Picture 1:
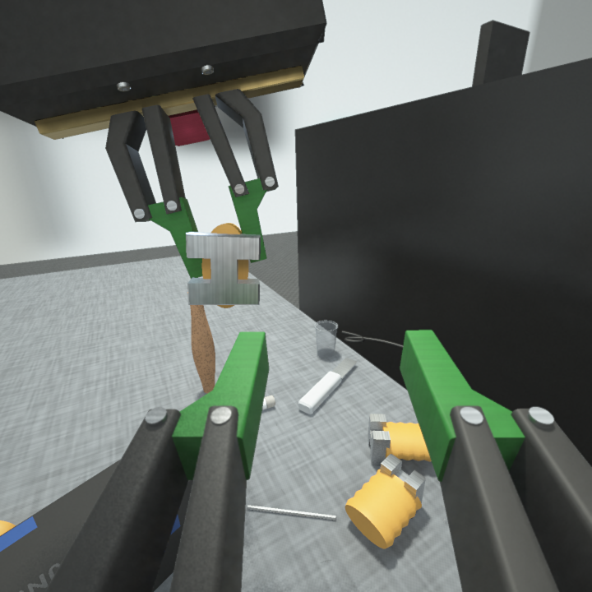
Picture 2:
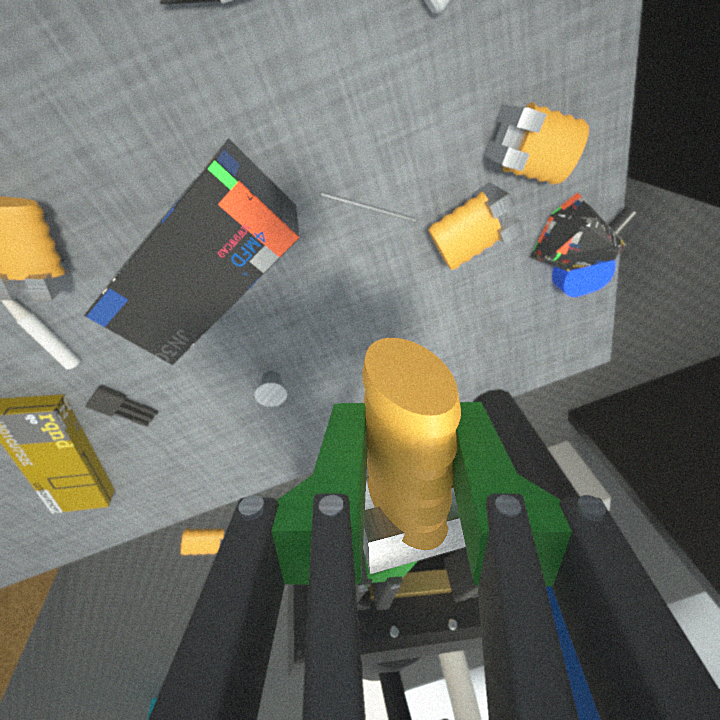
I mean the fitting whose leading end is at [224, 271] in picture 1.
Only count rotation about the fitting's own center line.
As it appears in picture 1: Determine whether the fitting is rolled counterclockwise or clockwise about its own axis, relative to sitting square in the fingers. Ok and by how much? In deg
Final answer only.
16.9° clockwise
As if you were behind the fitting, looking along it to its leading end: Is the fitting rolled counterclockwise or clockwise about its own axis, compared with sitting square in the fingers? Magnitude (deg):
16.9° counterclockwise
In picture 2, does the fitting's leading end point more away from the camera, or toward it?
Away
